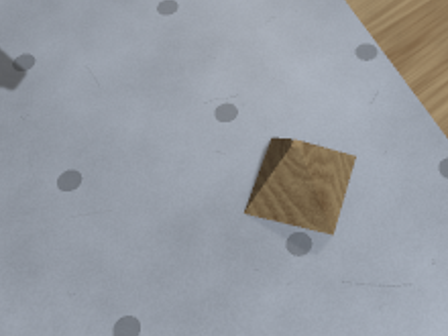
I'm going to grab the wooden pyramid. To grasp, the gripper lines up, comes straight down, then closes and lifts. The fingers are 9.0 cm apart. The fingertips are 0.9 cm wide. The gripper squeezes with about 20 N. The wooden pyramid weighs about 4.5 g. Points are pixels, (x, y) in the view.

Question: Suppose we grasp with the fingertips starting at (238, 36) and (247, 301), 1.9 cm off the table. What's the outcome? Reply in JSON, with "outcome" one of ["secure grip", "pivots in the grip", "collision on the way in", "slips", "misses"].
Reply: {"outcome": "misses"}
